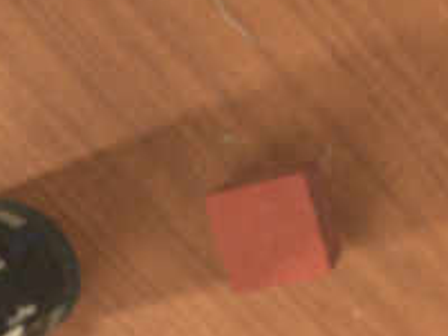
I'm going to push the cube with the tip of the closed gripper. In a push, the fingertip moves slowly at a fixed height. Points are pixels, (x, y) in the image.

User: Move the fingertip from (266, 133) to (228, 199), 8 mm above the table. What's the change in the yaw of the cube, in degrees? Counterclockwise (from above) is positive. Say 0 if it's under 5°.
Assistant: 28
